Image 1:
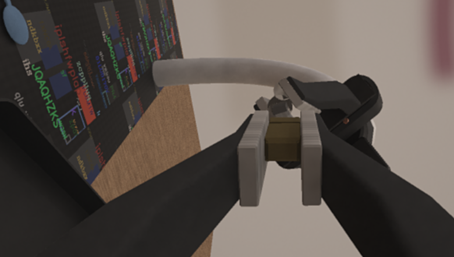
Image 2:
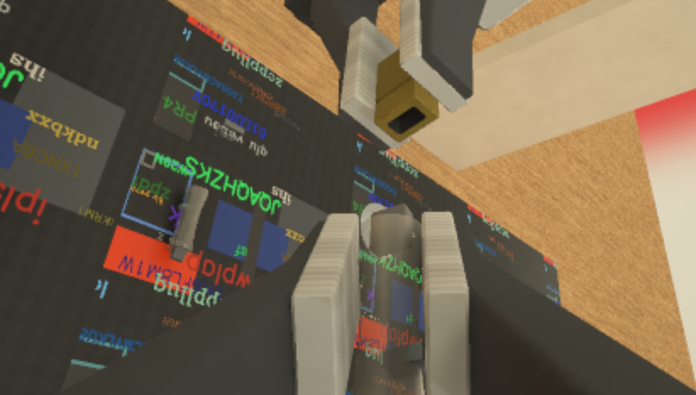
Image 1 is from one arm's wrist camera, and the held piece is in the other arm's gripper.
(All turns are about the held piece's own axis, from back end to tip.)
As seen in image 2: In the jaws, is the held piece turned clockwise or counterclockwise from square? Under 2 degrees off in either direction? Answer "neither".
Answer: Counterclockwise

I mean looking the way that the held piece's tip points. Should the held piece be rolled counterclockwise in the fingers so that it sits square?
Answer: No

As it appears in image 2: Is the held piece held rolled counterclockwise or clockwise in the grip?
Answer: Counterclockwise

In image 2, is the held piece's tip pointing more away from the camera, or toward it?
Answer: Away

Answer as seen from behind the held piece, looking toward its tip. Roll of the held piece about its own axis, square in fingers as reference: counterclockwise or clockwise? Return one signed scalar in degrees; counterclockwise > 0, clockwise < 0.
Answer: +23
